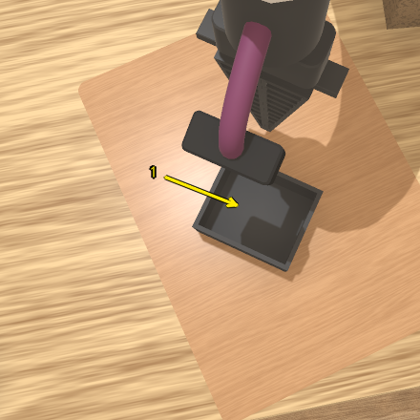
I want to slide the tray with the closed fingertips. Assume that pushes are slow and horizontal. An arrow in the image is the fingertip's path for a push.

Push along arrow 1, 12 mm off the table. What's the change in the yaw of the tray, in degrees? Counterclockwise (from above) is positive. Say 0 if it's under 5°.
0
